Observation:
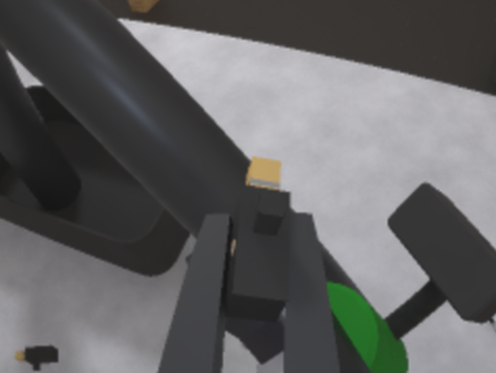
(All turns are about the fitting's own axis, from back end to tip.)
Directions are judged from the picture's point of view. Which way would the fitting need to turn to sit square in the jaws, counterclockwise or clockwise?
counterclockwise
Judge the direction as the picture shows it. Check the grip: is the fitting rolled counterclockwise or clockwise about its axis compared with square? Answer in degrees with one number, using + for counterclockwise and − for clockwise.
-16
